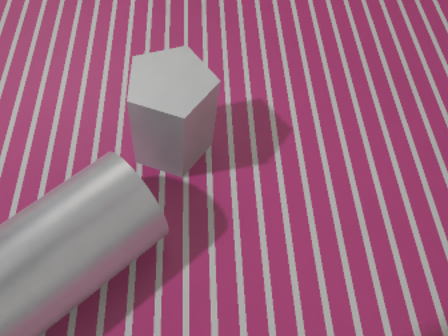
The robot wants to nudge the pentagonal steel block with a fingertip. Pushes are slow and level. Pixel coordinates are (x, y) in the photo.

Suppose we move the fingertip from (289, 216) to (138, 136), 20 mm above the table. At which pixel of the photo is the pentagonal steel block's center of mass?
(170, 114)

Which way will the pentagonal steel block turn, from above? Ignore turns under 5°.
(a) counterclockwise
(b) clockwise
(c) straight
b
